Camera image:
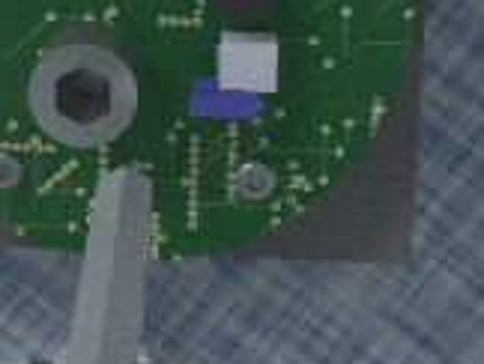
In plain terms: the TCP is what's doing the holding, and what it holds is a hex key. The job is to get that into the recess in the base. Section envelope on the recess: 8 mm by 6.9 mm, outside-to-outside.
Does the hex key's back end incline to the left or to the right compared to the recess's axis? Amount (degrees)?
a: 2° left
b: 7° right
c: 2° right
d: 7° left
c
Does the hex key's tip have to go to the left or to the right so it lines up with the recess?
Left
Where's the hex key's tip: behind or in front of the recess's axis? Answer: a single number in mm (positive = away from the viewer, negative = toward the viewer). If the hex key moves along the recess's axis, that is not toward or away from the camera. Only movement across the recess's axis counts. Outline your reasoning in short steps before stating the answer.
Tip at (125, 192), recess at (82, 96)
Gap along the axis ≈ 11.8 mm
Pushed straight in, it lands at (133, 155)
Its miss has a component of 43.5 px away from the viewer
Scale that way ≈ 7.57 px/mm
Offset = 43.5 / 7.57 = 5.7 mm
Answer: +5.7
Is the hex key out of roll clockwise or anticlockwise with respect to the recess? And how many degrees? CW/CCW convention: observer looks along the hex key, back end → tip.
Anticlockwise, 1°
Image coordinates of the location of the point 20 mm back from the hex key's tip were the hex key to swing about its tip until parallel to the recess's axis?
(108, 267)
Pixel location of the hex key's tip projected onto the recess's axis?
(71, 129)
